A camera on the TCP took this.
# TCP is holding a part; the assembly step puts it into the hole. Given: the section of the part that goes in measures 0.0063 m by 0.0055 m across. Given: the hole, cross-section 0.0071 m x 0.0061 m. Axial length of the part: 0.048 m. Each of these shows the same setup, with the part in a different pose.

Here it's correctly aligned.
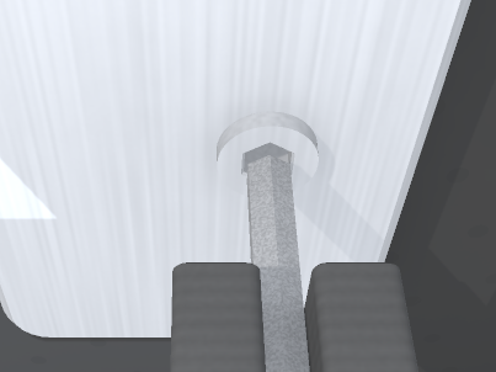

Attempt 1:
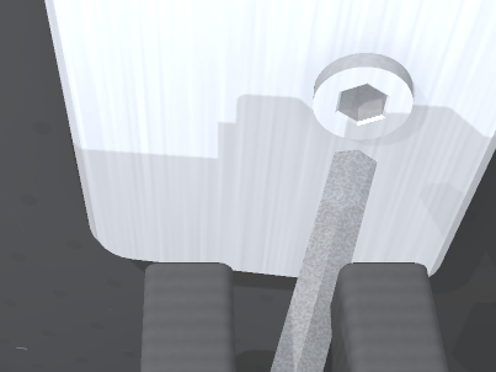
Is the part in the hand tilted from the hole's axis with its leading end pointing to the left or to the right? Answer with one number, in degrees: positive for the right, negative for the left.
10

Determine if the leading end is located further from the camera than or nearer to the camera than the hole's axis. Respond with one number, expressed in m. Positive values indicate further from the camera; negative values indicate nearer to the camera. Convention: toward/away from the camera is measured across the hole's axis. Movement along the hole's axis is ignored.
-0.0014

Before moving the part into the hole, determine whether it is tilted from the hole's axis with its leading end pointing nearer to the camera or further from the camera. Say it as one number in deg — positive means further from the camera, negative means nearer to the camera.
-2
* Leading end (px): [354, 162]
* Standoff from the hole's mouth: 0.0118 m

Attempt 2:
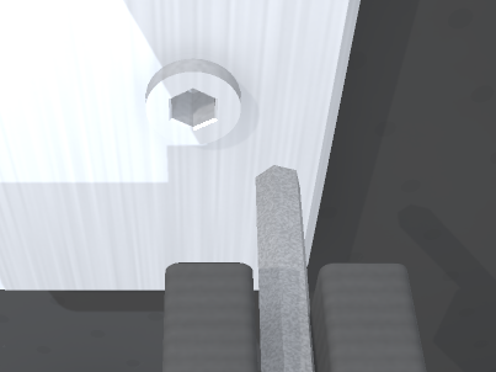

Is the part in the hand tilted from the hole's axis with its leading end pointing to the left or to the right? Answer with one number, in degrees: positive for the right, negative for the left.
1

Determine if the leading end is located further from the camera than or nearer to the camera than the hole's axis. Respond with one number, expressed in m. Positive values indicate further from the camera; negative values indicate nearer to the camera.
0.0021

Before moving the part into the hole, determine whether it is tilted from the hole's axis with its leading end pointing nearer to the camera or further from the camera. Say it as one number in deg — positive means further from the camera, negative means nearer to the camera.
5
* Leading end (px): [277, 180]
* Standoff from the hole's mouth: 0.0122 m

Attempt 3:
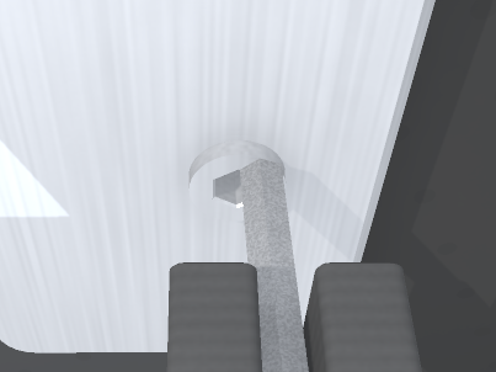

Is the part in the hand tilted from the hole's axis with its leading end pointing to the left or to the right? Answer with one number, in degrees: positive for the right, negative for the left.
-1

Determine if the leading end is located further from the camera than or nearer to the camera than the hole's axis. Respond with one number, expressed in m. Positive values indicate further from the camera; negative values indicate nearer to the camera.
-0.0045

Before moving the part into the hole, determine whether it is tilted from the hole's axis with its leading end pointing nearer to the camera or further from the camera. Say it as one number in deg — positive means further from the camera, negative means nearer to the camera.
1
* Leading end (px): [261, 173]
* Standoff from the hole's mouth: 0.0016 m

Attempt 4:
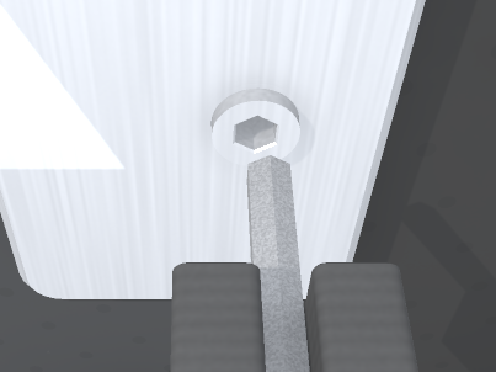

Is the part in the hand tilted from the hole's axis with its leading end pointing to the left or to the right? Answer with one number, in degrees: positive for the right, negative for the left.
0

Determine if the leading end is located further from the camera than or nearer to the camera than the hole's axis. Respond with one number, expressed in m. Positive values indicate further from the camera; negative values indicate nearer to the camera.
-0.0084

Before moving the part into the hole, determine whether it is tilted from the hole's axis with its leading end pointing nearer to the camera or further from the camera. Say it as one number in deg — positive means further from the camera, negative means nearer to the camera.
0
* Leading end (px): [268, 170]
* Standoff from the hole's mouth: 0.0154 m

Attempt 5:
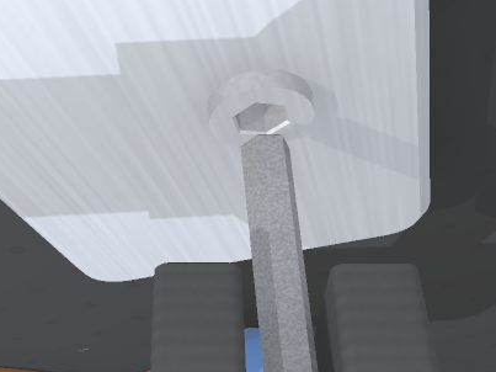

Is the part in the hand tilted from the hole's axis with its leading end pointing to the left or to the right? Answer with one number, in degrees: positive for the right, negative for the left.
0

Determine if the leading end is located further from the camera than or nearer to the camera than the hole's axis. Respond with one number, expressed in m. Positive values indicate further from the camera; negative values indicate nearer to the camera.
-0.0001

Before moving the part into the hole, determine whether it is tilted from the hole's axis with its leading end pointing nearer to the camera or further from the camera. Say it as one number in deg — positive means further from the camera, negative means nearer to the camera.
0
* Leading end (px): [264, 144]
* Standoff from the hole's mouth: 0.0037 m

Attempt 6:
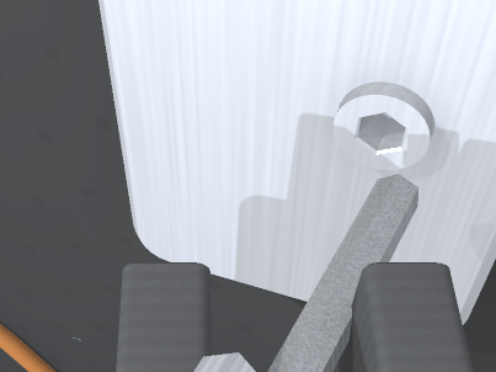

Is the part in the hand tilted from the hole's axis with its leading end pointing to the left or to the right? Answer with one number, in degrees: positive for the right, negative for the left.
7

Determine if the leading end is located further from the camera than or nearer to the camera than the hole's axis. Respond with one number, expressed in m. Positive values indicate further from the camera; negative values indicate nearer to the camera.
-0.0003

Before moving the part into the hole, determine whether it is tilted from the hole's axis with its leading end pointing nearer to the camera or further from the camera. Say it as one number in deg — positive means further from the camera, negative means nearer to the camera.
3
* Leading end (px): [398, 190]
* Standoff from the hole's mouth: 0.0096 m

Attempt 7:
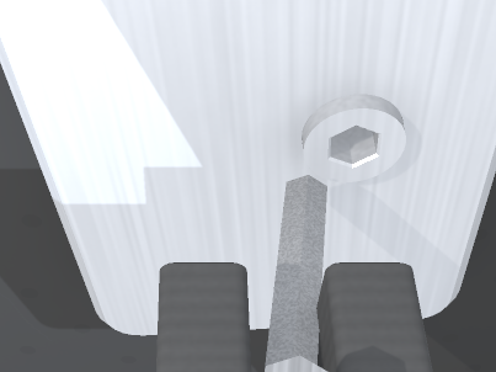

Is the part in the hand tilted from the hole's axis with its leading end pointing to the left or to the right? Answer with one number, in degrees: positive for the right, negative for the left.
6

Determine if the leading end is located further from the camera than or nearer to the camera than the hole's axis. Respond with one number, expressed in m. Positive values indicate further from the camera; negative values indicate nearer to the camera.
0.0032

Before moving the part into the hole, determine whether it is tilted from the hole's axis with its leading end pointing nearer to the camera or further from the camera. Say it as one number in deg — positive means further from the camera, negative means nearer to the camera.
11
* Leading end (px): [305, 191]
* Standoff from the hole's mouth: 0.0036 m
